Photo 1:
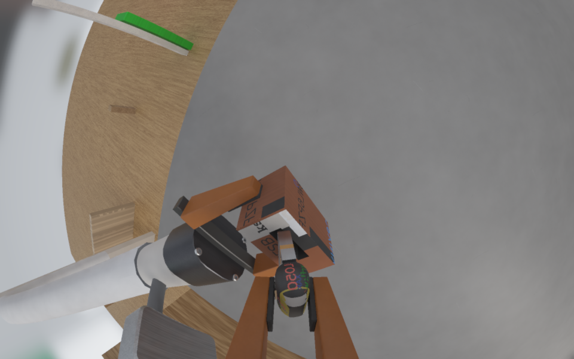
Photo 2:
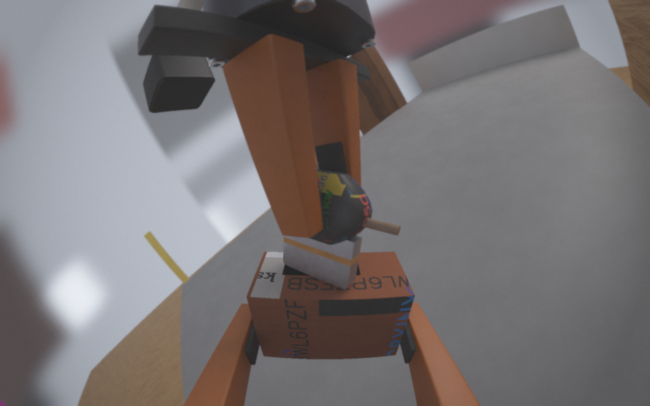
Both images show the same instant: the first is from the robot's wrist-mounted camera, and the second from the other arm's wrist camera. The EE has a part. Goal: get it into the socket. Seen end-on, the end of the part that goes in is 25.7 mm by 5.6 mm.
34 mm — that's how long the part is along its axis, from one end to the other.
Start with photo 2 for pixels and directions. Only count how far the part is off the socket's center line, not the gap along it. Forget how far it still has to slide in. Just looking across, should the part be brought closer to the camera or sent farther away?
farther away

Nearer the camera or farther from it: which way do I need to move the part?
Farther from it.

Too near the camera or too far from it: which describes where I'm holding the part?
Too near the camera.

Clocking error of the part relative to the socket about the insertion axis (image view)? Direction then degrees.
CW 33 deg

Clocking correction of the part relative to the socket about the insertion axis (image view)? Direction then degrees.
CCW 33 deg

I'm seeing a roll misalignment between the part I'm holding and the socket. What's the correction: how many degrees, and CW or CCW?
33° CCW

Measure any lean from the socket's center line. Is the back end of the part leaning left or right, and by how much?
Right, 6°

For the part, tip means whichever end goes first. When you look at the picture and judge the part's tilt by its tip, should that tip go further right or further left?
The tip should go further right.

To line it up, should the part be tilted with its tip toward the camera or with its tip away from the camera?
Tilt it 8° with its tip away from the camera.

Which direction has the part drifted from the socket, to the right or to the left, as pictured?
It has drifted to the left.
